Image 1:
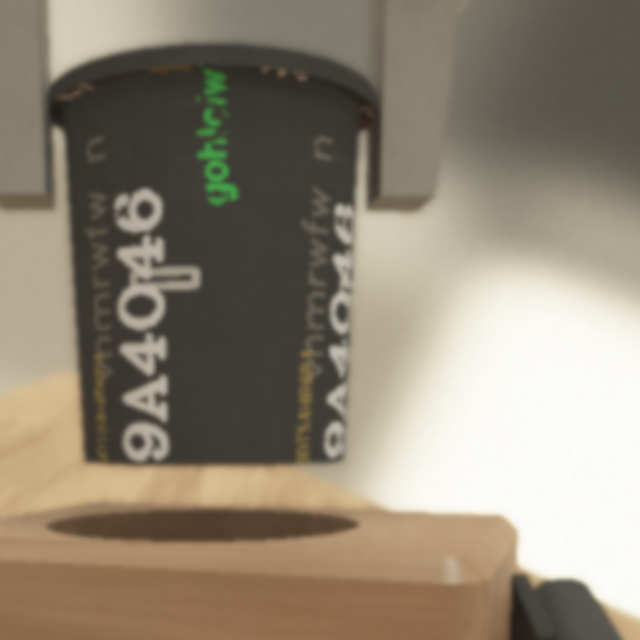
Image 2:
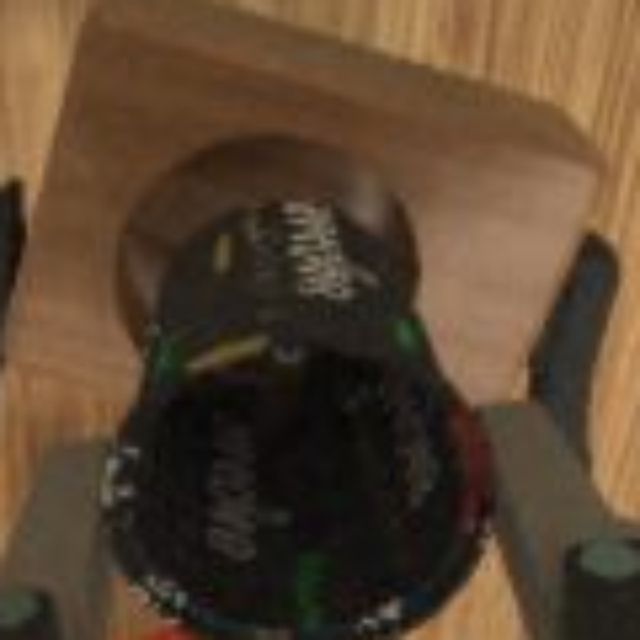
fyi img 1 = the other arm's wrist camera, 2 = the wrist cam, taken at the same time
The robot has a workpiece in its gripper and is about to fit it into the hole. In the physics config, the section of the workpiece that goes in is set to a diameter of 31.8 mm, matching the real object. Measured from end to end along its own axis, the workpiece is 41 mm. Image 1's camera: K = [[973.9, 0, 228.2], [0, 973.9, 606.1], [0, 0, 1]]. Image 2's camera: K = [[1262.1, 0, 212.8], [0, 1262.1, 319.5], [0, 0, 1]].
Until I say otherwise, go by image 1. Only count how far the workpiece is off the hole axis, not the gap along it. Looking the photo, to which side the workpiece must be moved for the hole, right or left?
Left
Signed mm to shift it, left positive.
1 mm
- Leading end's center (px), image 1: (214, 461)
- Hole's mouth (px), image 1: (203, 523)
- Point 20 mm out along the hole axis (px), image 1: (201, 359)
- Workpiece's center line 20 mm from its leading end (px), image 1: (213, 290)
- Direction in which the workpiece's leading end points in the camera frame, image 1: [0.00, 0.98, 0.19]
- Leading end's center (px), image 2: (281, 321)
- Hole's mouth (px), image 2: (266, 281)
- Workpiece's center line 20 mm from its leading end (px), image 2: (289, 401)
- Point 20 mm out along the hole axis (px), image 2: (272, 353)
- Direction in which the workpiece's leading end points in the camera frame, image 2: [0.01, -0.43, 0.90]
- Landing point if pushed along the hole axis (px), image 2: (279, 295)
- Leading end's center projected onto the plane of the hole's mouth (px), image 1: (214, 524)
